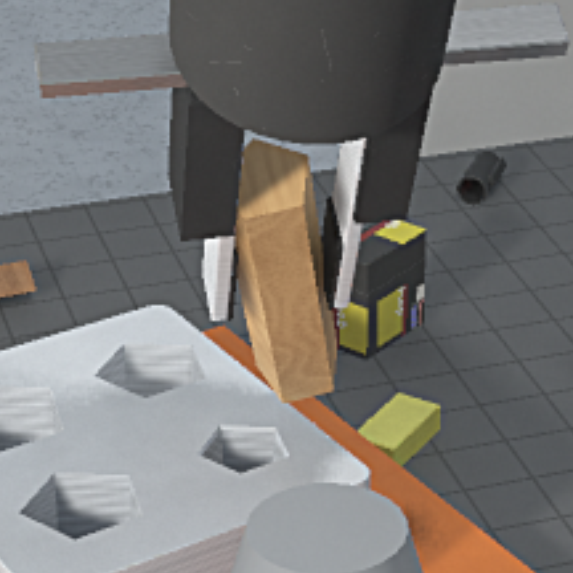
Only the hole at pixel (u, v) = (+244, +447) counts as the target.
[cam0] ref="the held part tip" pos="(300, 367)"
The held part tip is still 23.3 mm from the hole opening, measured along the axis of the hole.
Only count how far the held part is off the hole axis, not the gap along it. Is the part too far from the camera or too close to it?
Too far from the camera, by 8.9 mm.

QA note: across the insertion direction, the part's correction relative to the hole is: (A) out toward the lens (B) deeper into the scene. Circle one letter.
A

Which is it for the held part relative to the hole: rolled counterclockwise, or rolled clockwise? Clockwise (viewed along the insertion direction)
clockwise
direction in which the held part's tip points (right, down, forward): [0.05, 0.46, 0.89]

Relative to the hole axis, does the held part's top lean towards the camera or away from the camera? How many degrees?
30.9 degrees towards

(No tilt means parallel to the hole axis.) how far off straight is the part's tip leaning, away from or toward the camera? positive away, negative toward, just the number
+30.9°
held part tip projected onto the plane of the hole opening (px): (300, 430)
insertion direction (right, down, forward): [-0.01, 0.85, 0.53]
